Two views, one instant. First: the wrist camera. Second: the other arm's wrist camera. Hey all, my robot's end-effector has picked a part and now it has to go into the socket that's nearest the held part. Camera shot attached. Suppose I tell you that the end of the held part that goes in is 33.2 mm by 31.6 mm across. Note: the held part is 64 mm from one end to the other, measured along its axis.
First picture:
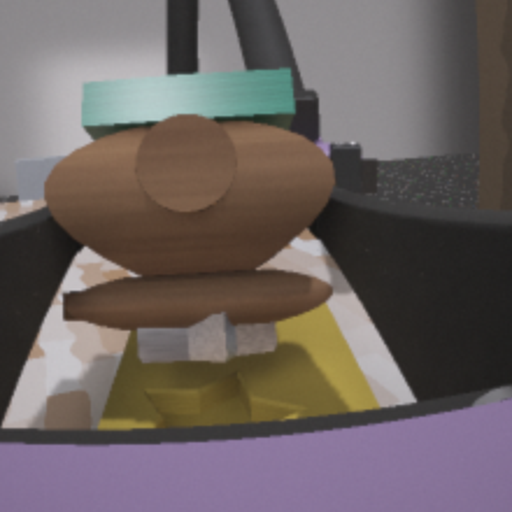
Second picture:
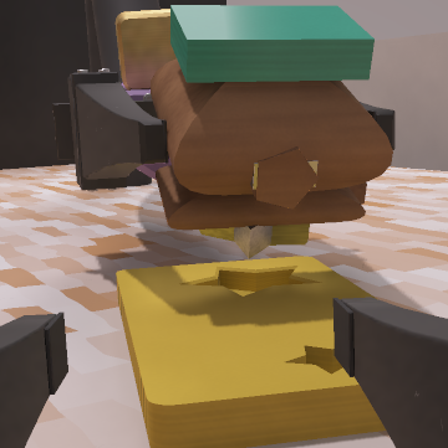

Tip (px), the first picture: (204, 355)
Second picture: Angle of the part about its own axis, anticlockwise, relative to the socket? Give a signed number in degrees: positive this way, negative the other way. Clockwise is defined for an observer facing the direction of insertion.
0
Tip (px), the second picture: (254, 231)
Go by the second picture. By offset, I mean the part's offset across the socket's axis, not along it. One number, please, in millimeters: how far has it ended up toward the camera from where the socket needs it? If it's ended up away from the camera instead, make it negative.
+2.2 mm
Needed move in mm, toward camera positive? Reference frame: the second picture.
-2.2 mm
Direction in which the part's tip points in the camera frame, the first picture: [0.07, 0.98, -0.19]
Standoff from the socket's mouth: 0.0152 m
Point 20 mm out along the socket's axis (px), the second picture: (249, 215)
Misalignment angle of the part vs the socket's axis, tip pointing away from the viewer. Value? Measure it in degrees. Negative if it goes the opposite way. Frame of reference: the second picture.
20
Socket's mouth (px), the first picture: (212, 413)
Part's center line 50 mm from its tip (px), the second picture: (265, 73)
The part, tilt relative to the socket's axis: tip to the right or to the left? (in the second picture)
Left
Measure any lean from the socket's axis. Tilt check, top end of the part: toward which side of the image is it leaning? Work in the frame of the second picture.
Right
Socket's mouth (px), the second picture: (251, 278)
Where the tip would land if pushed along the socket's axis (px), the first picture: (208, 408)
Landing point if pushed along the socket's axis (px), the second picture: (256, 279)
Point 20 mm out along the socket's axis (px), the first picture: (207, 341)
